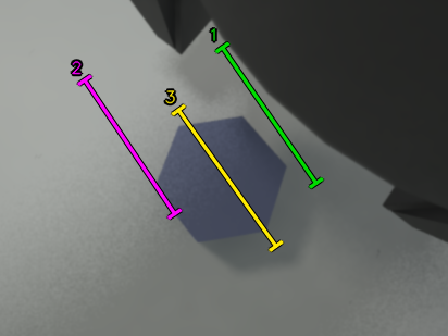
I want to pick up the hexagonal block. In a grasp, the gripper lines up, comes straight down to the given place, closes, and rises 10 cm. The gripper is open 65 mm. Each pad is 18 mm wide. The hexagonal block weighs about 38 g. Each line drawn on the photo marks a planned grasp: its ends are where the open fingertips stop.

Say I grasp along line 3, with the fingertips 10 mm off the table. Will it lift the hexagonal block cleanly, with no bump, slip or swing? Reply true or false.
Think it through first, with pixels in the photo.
Open fingertips: (178, 110) and (275, 246)
Way in: clear.
The fingers overlap it by 19 mm from their tips.
Width at the pads: 46 mm
Once gripped, the pads press on it head-on.
Weight: about 38 g
Center of mass: (217, 180), 4 mm horizontally from the middle of where it's gripped
The pads can hold that.
Answer: true
